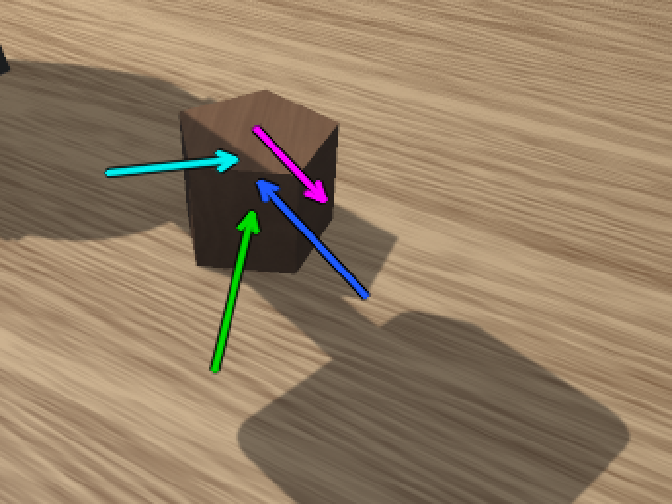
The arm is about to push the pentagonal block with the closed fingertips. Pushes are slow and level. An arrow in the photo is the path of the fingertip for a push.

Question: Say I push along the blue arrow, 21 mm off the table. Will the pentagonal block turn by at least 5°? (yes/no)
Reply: no
